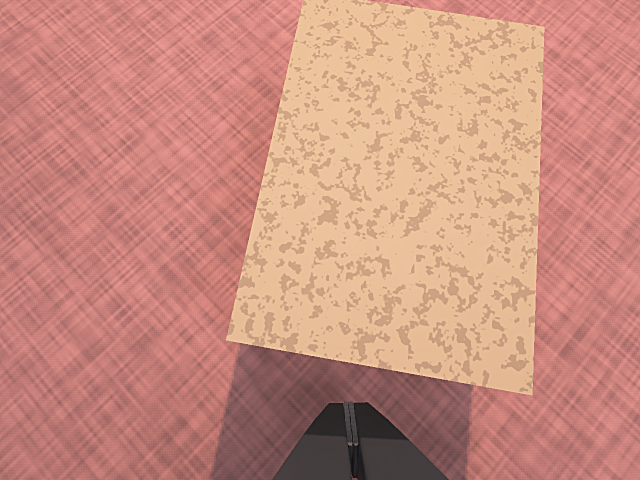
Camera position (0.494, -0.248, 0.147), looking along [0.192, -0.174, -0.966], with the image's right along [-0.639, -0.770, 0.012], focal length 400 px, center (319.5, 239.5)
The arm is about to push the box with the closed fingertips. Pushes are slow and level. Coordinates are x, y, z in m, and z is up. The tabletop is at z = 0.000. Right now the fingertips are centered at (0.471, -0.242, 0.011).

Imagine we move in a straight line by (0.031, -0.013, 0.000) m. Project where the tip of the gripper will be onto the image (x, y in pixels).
(317, 315)

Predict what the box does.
It slides, and turns clockwise by about 10° (seen from above).
